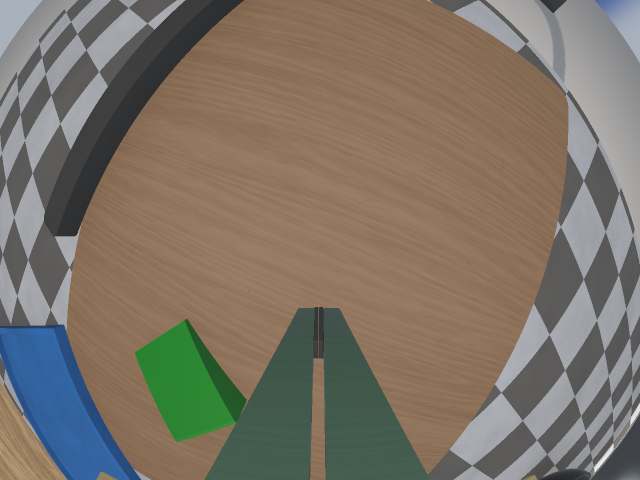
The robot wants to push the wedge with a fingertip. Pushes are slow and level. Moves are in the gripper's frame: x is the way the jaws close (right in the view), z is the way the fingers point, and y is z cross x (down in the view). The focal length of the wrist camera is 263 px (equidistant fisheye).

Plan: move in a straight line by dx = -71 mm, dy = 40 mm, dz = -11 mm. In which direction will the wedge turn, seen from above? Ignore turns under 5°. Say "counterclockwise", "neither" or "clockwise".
counterclockwise

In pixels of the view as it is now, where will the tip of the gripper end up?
[181, 380]

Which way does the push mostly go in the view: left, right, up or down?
left

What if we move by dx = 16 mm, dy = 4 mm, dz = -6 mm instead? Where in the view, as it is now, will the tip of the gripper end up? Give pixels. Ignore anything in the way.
[358, 329]
